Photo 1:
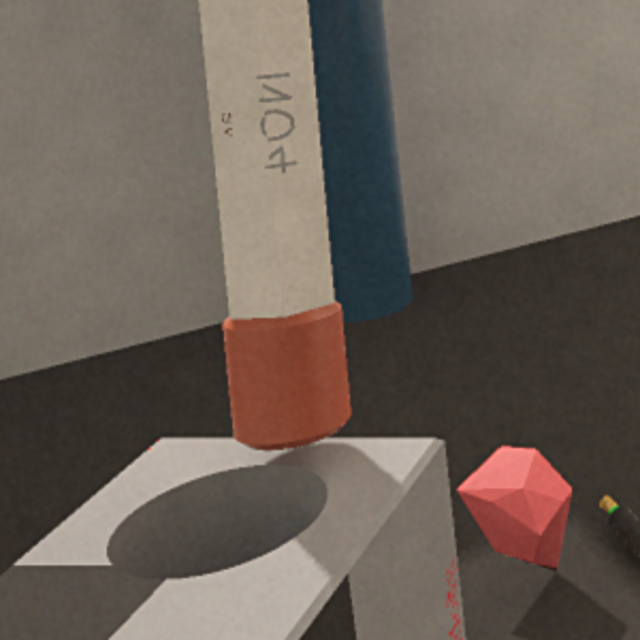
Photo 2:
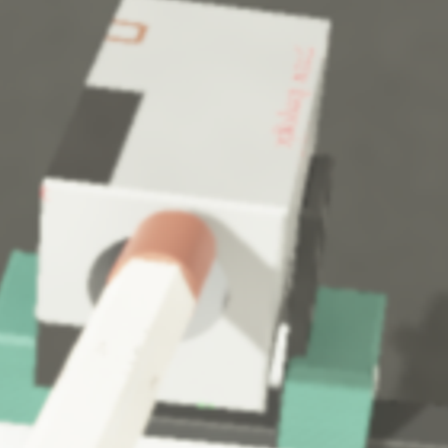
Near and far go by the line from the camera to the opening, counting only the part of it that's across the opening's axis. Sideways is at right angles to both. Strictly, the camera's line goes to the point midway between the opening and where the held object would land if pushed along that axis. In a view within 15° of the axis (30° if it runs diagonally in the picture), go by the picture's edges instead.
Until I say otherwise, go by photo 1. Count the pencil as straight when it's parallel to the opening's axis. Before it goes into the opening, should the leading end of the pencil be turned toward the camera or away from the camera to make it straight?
away

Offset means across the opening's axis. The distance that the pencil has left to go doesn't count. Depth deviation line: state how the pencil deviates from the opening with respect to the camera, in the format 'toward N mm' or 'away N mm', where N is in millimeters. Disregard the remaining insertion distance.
away 7 mm

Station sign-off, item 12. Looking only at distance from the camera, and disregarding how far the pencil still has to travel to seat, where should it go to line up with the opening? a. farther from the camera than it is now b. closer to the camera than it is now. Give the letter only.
b

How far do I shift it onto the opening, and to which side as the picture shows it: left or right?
7 mm to the left

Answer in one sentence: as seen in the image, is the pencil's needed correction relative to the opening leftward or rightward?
Its needed correction is leftward.

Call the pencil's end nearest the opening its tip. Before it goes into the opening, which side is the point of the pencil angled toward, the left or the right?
It's angled toward the left.
